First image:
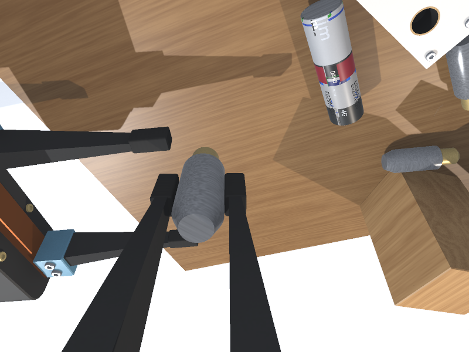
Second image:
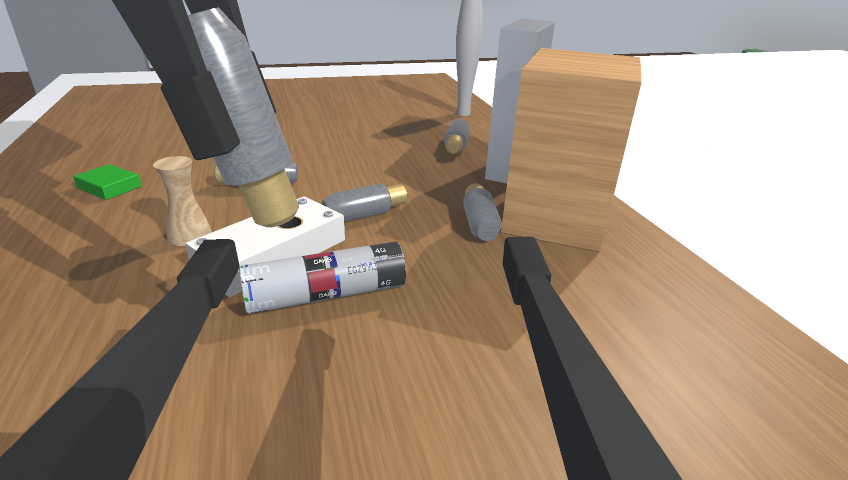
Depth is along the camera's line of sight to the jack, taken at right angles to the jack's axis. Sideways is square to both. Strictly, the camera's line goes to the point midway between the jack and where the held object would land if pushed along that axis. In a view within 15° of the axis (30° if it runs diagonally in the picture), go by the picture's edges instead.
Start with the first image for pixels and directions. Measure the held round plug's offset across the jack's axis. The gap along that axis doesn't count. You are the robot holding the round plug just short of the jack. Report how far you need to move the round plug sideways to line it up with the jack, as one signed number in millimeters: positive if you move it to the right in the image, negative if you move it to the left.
+112.8 mm
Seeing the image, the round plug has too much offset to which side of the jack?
The left
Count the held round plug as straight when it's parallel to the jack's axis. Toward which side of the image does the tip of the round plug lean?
Left
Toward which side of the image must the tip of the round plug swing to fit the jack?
Right
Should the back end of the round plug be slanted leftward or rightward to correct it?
It should be slanted leftward.
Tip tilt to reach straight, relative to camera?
13° toward the camera.
